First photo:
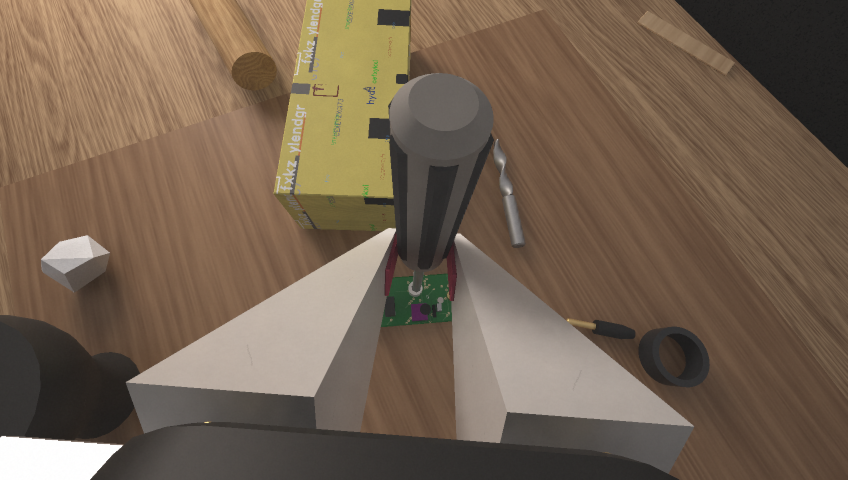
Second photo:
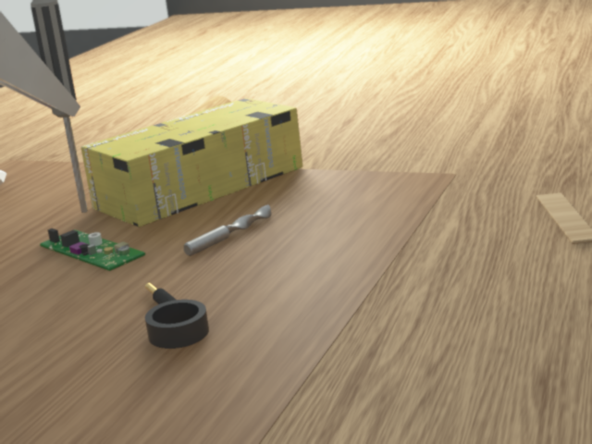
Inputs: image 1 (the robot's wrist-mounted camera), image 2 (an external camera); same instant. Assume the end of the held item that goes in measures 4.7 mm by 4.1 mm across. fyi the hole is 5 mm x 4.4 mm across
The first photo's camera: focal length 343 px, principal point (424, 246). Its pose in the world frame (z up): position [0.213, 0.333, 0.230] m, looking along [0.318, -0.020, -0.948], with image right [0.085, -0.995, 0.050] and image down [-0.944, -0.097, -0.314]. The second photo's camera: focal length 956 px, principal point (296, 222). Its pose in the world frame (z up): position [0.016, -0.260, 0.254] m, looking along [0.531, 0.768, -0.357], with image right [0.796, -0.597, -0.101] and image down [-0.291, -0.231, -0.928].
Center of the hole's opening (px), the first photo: (415, 287)
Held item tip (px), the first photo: (416, 288)
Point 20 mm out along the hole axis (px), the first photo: (416, 280)
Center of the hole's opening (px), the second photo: (94, 234)
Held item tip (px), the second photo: (84, 211)
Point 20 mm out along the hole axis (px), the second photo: (89, 208)
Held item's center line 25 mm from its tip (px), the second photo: (77, 177)
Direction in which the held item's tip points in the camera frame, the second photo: [0.10, 0.93, 0.36]
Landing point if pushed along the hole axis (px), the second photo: (89, 236)
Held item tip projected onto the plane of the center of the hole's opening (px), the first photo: (415, 294)
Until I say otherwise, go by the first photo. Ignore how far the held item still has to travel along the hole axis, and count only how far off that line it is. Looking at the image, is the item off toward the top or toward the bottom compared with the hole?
It's off toward the bottom of the image.
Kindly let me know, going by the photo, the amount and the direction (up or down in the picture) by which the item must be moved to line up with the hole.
Up, 4.0 mm
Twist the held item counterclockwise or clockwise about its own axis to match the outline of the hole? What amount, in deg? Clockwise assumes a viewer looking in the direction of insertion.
Can't tell exactly from this view: probably between 14° clockwise and 17° counterclockwise. A closer look or another angle would help.
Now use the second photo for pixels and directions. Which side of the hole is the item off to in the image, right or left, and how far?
Left, 3.5 mm
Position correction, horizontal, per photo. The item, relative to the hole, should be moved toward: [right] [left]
Right
